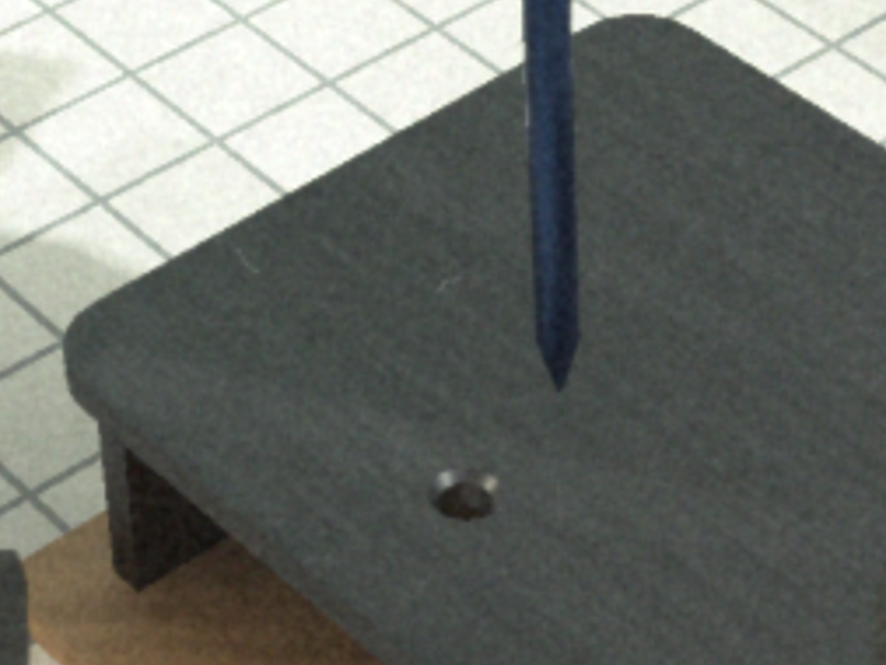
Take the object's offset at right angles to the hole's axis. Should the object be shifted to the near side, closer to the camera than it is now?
No
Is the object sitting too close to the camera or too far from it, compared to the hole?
Too close
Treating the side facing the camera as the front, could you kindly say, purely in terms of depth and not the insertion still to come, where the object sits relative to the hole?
In front of it
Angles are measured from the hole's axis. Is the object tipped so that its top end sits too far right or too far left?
left
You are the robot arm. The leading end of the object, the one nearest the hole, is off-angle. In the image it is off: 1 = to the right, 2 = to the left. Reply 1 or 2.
1
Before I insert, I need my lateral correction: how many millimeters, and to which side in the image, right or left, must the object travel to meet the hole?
5.6 mm, left
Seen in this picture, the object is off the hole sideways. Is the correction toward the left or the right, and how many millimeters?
Toward the left, 5.6 mm
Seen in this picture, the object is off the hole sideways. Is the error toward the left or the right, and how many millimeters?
Toward the right, 5.6 mm
